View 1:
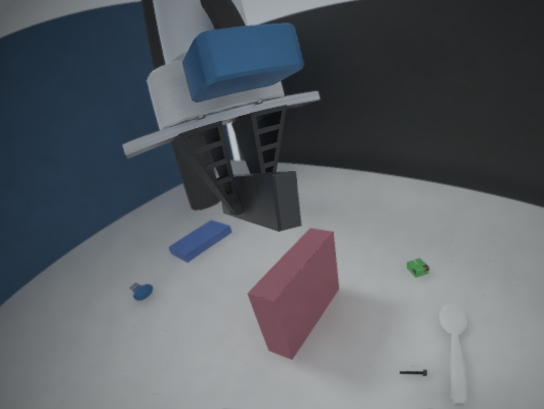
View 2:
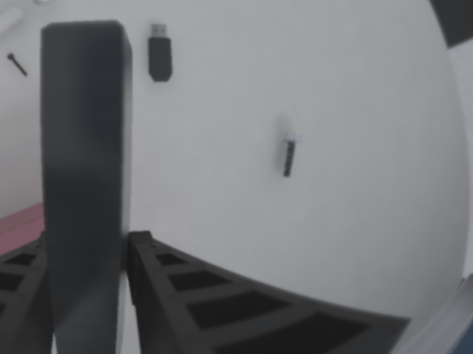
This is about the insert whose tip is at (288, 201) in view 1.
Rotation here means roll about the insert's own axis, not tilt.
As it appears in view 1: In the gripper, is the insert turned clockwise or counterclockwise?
Clockwise
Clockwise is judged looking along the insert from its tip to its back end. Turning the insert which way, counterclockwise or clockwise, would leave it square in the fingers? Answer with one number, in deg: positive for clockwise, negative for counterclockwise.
-10
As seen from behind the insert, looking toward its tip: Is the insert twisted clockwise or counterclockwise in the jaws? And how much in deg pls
10° counterclockwise
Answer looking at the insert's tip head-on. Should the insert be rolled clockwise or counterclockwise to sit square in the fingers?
Counterclockwise
